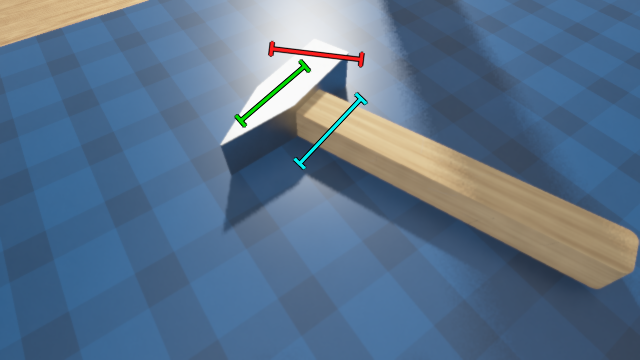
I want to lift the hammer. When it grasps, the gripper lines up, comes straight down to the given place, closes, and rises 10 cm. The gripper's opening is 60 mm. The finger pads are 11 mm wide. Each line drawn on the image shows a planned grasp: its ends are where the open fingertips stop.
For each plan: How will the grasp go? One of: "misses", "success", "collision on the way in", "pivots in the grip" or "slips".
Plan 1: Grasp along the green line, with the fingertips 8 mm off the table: collision on the way in
